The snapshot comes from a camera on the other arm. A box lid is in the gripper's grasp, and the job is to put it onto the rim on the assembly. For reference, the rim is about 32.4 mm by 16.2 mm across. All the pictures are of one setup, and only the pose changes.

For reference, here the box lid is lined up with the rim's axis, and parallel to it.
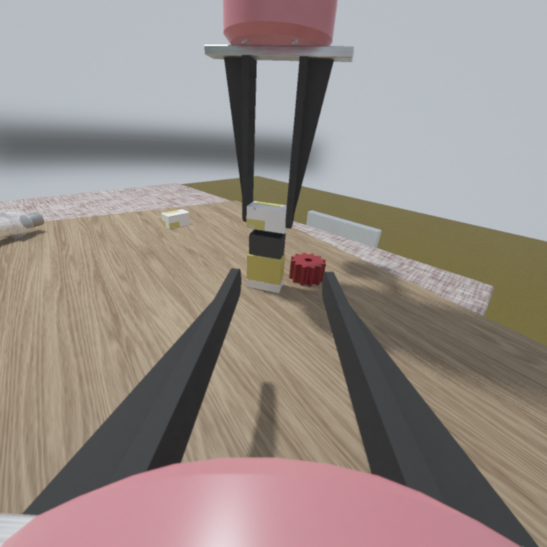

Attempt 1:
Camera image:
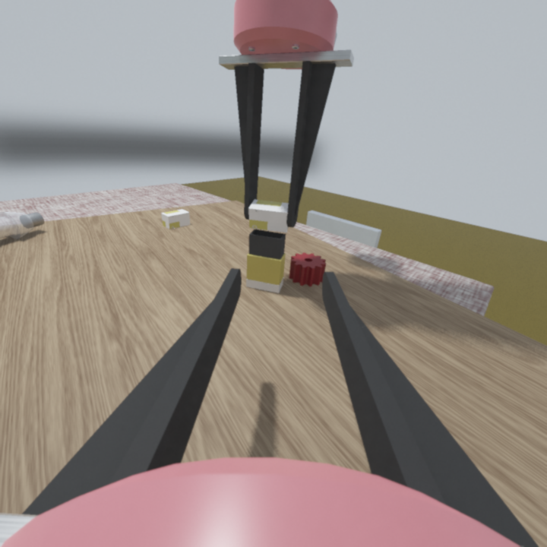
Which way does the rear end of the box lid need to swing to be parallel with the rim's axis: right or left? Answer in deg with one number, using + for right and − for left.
2
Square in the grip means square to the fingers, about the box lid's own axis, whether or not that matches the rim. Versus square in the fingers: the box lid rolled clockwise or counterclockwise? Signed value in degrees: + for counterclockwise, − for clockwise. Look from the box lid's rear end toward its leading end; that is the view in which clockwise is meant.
12
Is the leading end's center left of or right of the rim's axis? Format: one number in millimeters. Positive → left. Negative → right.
-1.9
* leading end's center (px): (270, 225)
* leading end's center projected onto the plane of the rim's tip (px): (269, 231)

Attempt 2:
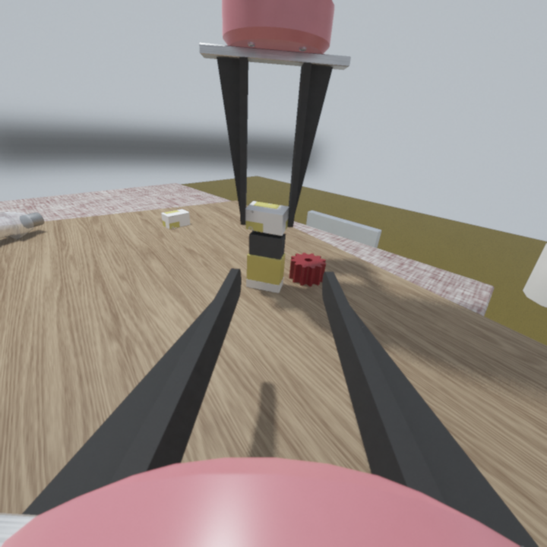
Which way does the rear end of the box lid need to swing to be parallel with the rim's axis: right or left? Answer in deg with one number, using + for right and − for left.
3
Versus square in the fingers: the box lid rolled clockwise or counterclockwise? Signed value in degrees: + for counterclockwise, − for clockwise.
-21
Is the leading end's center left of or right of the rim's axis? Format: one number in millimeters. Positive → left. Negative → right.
0.8
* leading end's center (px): (267, 227)
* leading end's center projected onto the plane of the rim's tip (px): (266, 232)

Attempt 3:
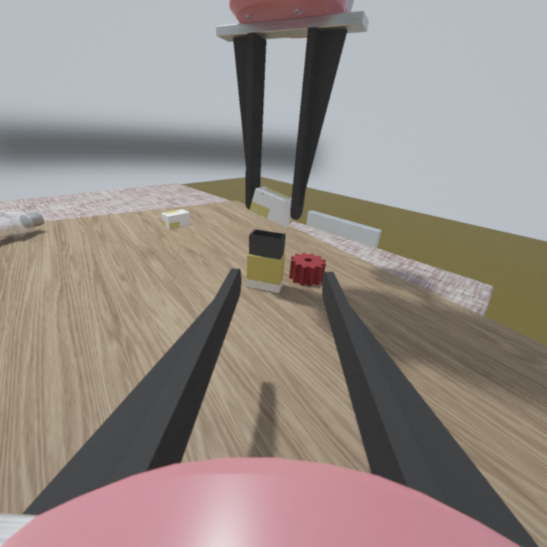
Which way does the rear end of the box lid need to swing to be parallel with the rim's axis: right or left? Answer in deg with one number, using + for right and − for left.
-14
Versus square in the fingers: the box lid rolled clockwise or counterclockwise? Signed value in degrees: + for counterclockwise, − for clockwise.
9
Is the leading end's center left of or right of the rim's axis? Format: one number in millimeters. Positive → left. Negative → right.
-2.3
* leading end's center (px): (271, 216)
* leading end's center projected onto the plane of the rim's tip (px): (270, 236)

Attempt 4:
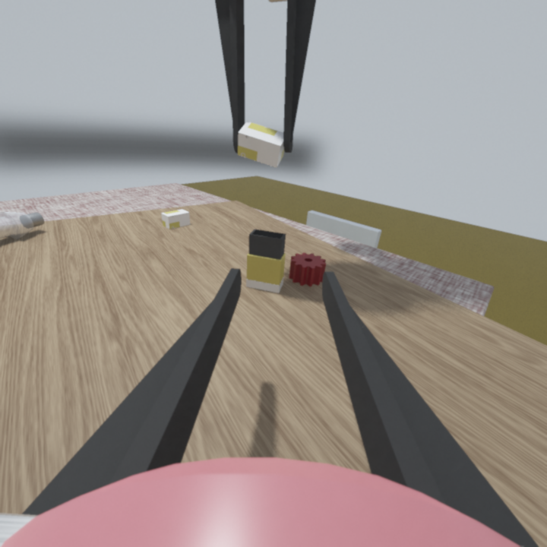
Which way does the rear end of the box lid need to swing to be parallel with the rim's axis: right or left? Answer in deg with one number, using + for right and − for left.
-4
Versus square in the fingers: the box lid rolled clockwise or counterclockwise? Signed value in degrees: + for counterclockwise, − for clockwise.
-6
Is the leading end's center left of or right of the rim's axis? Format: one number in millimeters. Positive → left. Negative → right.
9.7
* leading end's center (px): (260, 155)
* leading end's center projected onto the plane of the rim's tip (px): (258, 228)

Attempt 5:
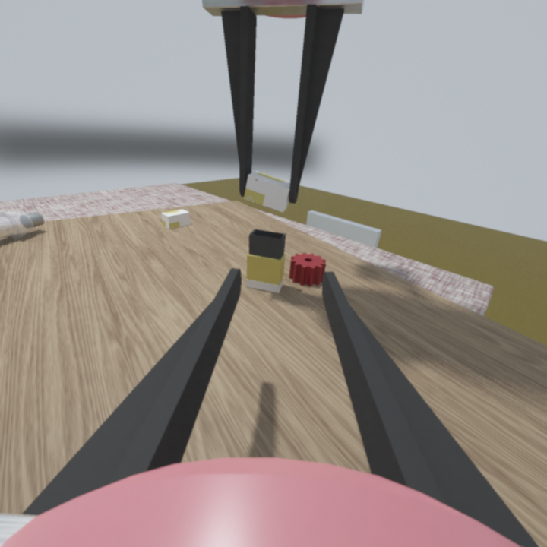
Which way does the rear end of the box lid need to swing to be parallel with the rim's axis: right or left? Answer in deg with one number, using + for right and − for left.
-11
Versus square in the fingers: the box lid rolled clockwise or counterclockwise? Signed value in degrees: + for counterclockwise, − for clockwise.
0
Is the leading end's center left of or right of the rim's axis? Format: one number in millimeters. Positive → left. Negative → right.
2.6
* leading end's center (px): (266, 202)
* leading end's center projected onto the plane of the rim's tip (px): (264, 236)
